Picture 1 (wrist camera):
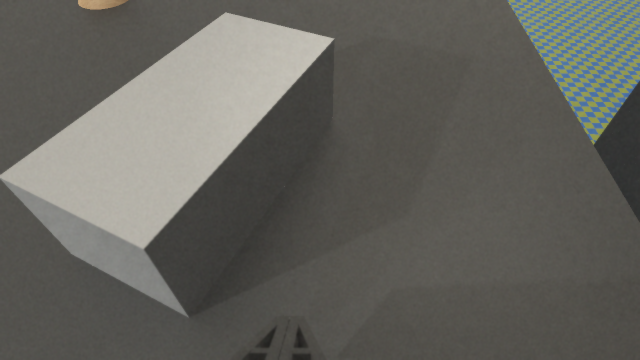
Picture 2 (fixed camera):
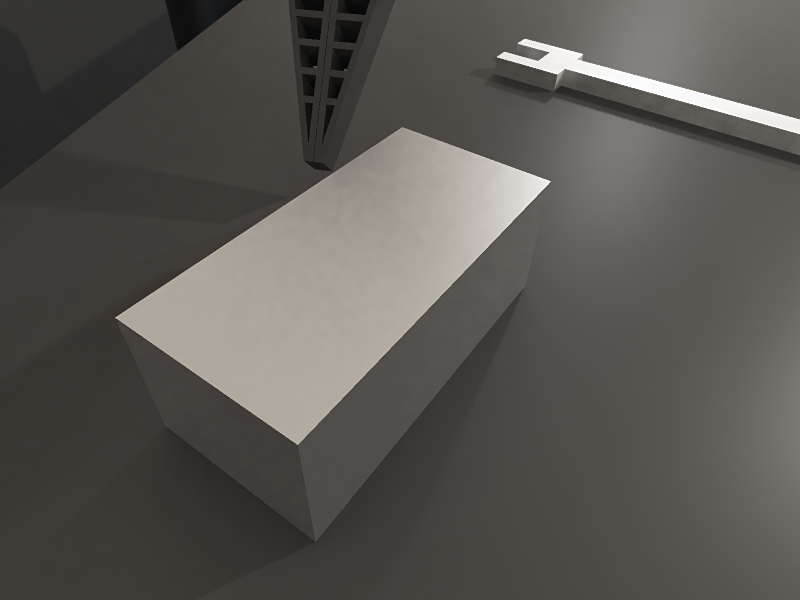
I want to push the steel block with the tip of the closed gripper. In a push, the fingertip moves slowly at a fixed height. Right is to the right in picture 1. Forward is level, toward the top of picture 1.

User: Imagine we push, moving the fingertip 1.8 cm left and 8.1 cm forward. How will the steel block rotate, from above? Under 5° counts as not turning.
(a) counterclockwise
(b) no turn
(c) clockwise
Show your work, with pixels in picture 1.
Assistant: The push goes from [290, 346] to [258, 150].
In picture 1, it goes mostly up.
The center of mass is at [210, 140]. Projected to the push's height, it's at [213, 151].
The push's line passes right of the center of mass.
Pushing up, right of the center of mass, turns it counterclockwise.
Answer: a

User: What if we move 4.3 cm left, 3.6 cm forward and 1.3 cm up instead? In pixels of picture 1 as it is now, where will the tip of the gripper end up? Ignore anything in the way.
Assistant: [161, 220]
